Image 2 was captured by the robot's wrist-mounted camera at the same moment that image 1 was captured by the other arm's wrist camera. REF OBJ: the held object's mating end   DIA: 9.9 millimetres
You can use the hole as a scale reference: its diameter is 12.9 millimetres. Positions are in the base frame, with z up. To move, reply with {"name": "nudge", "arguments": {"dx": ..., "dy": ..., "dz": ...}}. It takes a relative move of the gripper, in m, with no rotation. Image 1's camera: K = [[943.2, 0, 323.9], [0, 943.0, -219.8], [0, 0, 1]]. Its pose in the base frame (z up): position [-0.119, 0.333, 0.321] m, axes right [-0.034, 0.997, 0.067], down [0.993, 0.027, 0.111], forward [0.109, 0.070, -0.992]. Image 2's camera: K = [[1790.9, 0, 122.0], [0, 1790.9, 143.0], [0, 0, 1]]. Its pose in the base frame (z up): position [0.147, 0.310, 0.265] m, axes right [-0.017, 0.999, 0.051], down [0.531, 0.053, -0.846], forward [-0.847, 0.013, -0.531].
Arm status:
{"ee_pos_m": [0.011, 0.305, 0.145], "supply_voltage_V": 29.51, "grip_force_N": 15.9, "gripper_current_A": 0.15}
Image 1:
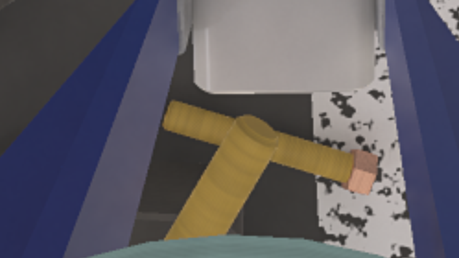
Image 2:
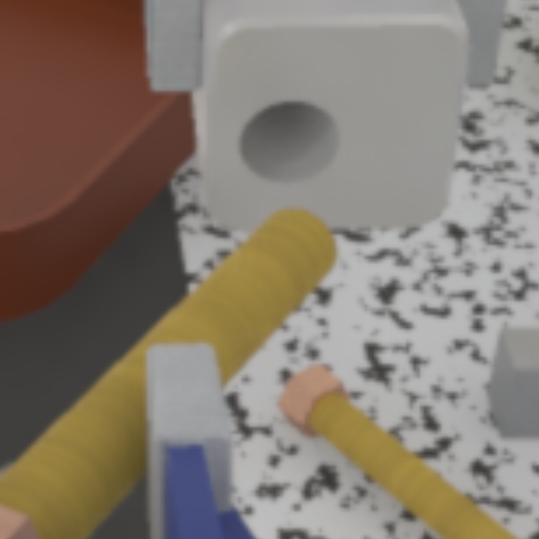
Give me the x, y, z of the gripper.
[0.011, 0.305, 0.145]

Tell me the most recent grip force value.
15.9 N
